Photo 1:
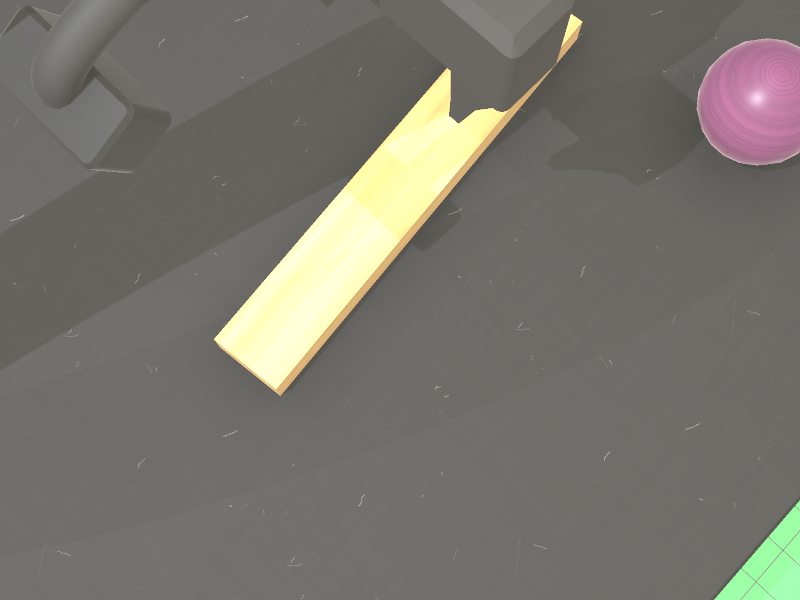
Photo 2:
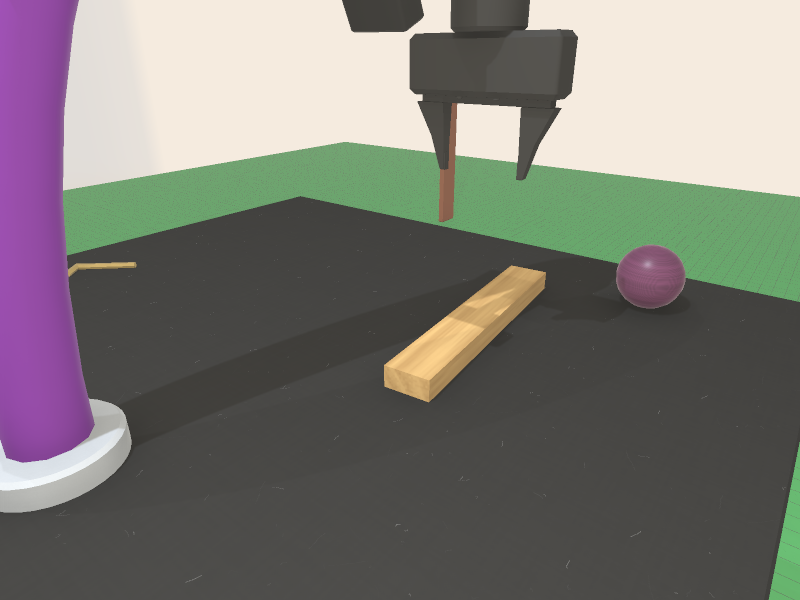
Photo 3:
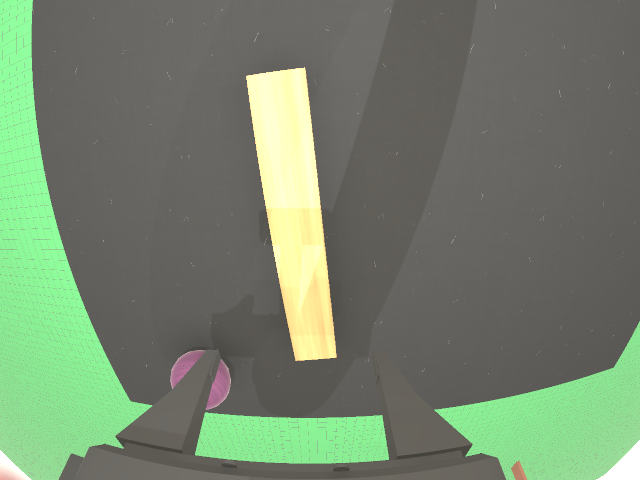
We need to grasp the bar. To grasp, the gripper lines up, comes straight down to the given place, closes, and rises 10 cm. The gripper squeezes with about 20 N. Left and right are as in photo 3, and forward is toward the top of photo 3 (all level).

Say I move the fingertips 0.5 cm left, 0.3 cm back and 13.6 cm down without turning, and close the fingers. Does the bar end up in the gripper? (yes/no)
yes

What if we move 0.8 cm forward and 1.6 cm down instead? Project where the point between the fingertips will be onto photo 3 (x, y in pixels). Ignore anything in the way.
[295, 322]

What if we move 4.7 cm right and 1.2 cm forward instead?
[400, 334]

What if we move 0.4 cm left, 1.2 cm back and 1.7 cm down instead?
[288, 348]

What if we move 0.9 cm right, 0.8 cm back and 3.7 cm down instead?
[315, 319]

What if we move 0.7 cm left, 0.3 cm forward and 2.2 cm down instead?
[281, 320]

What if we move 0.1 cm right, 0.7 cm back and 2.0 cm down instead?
[300, 339]

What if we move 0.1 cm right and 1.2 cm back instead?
[297, 374]

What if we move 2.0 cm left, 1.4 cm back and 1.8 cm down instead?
[258, 351]
